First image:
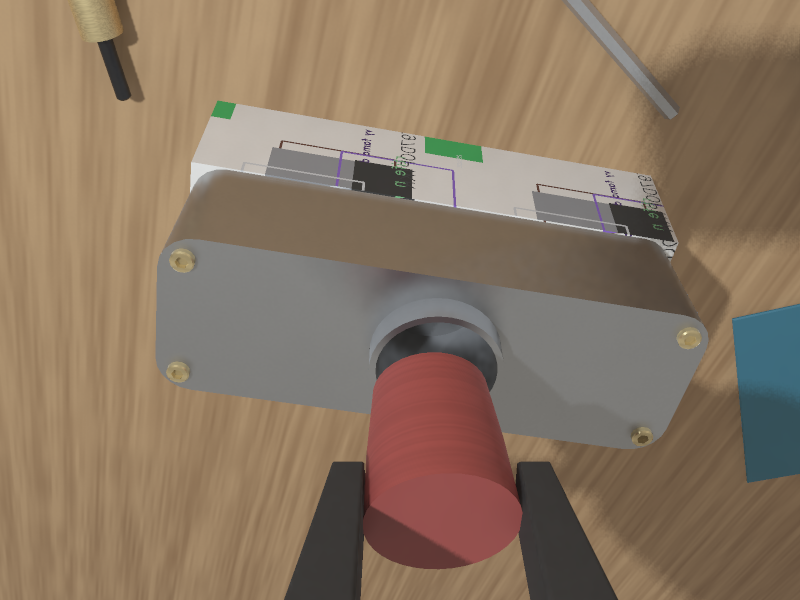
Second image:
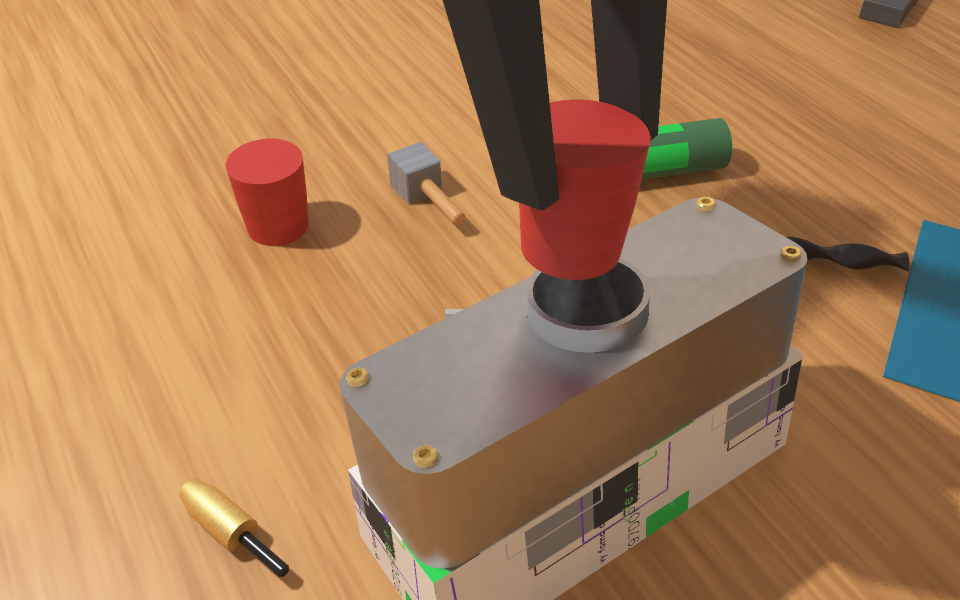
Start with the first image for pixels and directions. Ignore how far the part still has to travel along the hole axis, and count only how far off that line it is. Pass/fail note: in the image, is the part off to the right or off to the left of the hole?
Off to the left
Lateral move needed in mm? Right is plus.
1.6 mm
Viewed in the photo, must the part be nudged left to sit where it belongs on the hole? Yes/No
No
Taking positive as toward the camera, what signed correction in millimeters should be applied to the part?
-4.0 mm
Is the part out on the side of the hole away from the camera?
No
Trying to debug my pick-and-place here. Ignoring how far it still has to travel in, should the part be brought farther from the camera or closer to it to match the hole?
Farther
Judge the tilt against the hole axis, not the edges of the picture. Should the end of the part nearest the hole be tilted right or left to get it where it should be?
right
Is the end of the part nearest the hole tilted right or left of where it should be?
left
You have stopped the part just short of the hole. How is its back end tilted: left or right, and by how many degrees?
Right, 2°
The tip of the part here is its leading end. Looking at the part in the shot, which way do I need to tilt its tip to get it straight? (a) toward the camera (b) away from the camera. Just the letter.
b
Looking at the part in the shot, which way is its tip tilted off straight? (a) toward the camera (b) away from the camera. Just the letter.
a
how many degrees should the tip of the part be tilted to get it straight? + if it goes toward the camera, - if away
-6°
